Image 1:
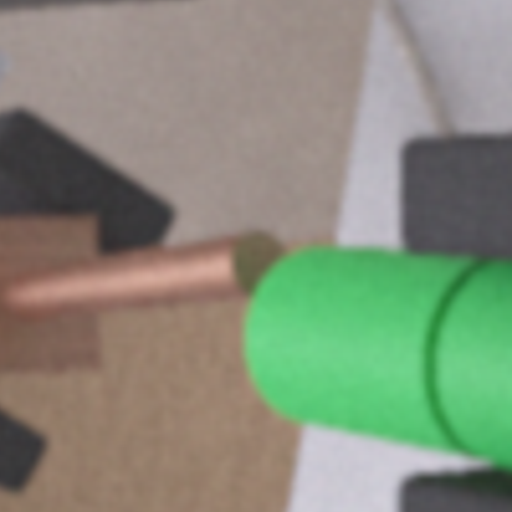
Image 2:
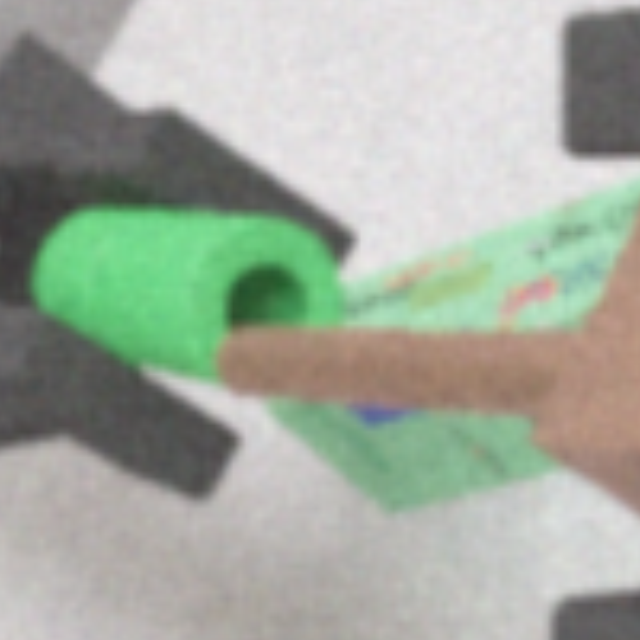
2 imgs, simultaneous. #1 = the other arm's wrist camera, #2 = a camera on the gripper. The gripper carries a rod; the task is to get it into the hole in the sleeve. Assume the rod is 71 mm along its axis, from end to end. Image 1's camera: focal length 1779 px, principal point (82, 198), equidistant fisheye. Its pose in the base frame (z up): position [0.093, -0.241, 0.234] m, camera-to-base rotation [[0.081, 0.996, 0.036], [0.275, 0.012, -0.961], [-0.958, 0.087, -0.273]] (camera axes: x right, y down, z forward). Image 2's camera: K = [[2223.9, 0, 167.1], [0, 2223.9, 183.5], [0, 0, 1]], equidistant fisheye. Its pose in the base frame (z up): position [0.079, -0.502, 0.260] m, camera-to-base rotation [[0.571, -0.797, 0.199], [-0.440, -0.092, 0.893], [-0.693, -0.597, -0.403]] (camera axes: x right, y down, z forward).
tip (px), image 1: (260, 264)
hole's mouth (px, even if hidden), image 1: (321, 335)
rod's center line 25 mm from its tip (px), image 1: (130, 281)
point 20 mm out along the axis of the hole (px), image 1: (195, 318)
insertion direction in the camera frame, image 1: [0.40, 0.00, -0.92]
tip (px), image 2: (247, 362)
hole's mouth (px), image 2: (266, 308)
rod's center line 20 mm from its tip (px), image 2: (390, 368)
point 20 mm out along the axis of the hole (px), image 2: (382, 326)
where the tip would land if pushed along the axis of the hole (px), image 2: (215, 354)
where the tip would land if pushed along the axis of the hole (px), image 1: (302, 266)

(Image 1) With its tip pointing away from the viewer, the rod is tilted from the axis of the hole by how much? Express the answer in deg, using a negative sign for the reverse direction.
-2.8

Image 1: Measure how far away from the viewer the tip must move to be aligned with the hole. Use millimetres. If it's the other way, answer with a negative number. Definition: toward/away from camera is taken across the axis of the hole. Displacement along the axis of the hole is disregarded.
+2.2

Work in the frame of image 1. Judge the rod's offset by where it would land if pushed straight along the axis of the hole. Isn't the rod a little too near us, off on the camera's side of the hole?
Yes

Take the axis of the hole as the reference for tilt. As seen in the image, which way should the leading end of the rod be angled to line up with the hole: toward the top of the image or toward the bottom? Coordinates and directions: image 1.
bottom

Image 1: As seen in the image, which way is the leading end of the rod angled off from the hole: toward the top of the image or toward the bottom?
top
